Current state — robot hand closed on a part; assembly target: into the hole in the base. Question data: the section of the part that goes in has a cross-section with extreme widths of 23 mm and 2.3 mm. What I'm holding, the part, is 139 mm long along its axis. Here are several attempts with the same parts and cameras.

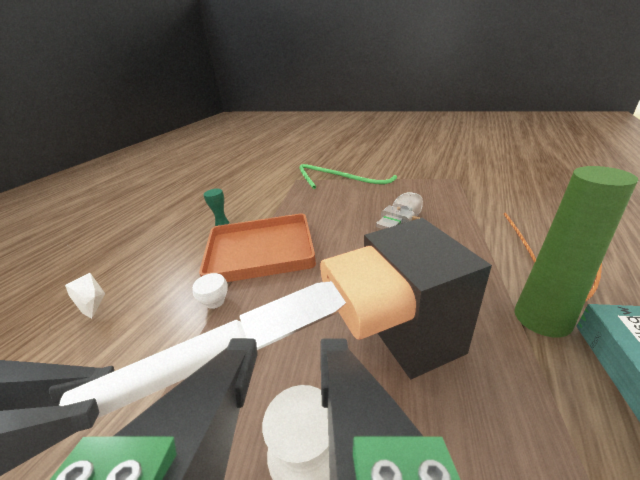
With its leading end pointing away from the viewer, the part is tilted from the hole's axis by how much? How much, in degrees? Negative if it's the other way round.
-1
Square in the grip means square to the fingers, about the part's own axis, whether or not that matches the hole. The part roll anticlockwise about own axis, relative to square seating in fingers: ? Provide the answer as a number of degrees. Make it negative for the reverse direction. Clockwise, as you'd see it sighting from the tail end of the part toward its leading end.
-26
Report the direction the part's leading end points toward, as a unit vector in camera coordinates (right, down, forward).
[0.90, -0.35, 0.25]
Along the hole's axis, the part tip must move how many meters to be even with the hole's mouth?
0.003 m

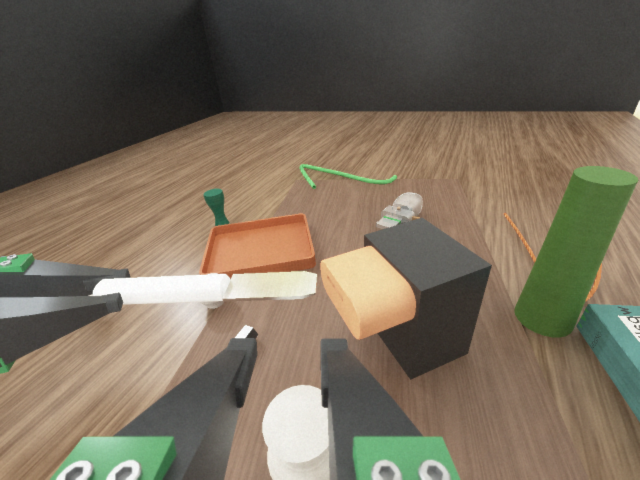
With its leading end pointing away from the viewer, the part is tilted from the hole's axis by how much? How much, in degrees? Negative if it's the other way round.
-18
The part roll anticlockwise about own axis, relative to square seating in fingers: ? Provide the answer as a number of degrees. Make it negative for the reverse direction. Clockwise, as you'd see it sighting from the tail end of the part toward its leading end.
-4
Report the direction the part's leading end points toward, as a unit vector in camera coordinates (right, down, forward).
[0.99, -0.05, -0.09]
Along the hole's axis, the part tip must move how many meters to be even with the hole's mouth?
0.010 m

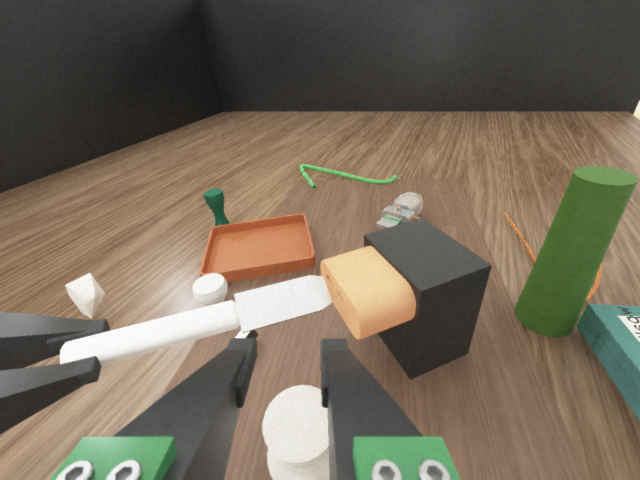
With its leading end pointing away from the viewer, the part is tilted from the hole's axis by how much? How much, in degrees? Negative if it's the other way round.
1
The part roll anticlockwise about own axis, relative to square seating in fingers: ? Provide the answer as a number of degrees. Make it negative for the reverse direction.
-28
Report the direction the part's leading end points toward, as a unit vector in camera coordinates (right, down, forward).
[0.94, -0.20, 0.28]
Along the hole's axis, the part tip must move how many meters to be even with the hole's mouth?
0.004 m

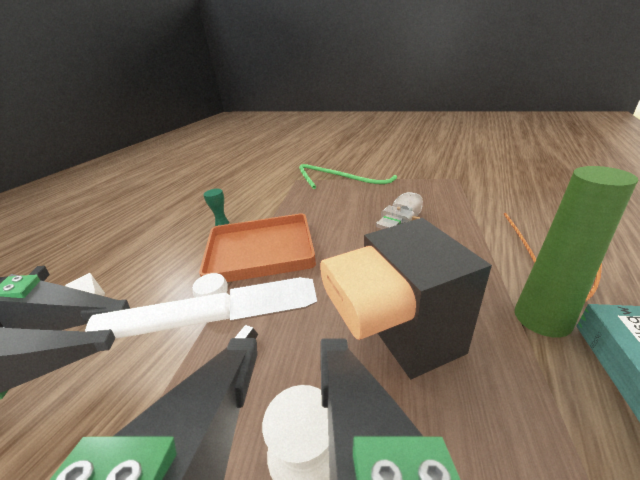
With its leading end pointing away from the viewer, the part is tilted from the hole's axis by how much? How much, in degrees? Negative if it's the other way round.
-8
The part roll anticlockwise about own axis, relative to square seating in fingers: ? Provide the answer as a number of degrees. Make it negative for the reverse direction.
-13
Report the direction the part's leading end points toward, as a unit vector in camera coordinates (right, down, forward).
[0.98, -0.16, 0.10]
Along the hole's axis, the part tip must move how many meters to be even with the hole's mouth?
0.009 m

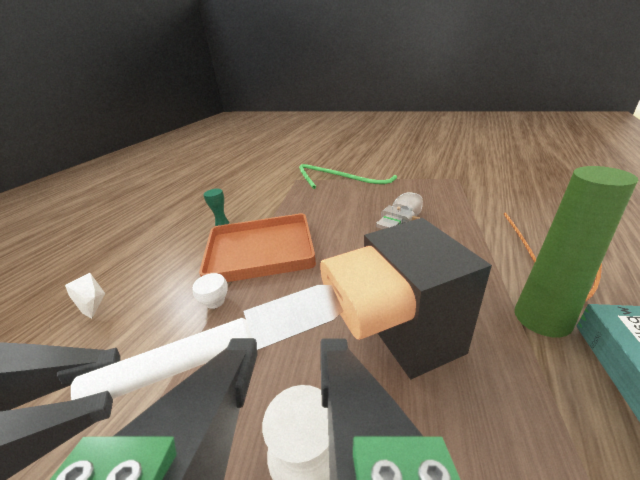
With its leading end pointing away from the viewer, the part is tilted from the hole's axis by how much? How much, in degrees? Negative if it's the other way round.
2
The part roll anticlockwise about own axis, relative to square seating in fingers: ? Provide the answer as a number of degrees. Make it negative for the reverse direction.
-29
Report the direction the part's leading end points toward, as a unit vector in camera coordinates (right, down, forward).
[0.91, -0.28, 0.30]
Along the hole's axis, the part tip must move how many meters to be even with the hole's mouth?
0.000 m

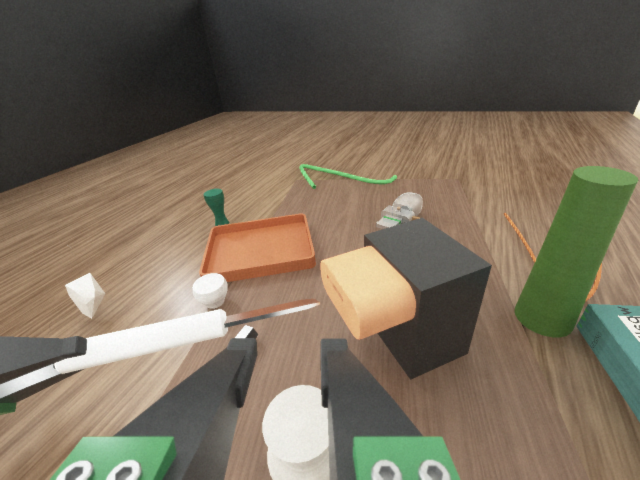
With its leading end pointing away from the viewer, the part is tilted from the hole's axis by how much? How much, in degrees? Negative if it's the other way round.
-2
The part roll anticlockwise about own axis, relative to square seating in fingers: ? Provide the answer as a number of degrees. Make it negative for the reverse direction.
-23
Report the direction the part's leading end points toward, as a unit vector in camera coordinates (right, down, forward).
[0.96, -0.17, 0.21]
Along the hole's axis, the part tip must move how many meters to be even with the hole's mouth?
0.012 m
